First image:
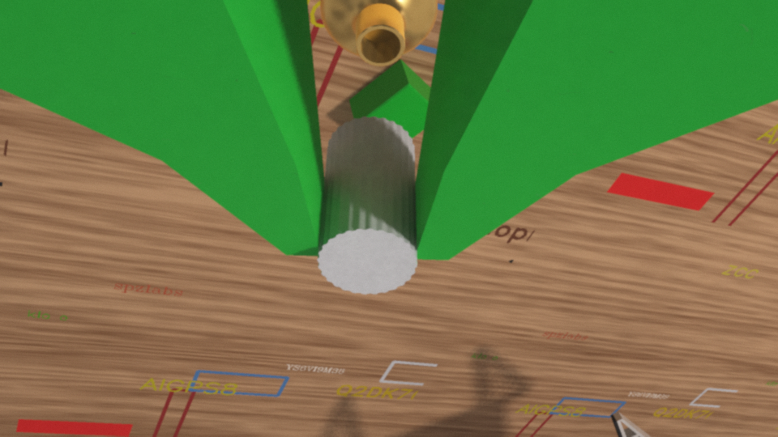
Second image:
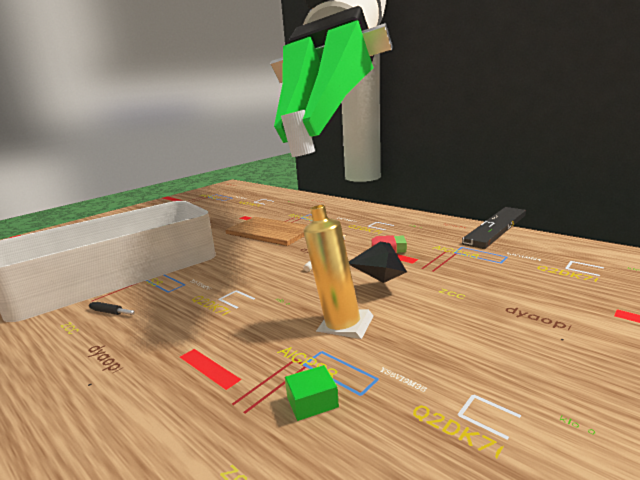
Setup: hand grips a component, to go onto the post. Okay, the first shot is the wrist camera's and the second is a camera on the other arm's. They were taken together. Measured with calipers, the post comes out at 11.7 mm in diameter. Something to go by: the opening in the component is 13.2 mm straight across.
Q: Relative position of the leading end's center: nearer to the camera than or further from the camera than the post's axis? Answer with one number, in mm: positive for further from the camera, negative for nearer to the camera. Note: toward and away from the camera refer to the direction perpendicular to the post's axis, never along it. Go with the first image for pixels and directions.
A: -3
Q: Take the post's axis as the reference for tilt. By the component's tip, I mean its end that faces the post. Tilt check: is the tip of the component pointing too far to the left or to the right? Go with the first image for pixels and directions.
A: right
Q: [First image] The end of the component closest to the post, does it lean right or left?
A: It leans right.
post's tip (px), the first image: (380, 46)
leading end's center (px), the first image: (371, 150)
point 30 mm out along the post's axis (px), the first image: (383, 126)
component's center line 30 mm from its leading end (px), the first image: (367, 262)
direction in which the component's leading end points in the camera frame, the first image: [0.00, -0.72, 0.69]
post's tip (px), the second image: (317, 206)
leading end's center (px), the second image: (303, 153)
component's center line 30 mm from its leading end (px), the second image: (292, 112)
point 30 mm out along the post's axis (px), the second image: (308, 168)
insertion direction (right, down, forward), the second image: [0.21, 0.93, 0.30]
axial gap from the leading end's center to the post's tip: 41 mm
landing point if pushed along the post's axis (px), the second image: (315, 206)
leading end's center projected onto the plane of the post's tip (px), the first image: (368, 37)
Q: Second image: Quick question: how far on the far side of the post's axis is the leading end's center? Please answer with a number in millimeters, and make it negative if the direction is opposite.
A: 4
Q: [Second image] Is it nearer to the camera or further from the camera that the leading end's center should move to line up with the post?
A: nearer
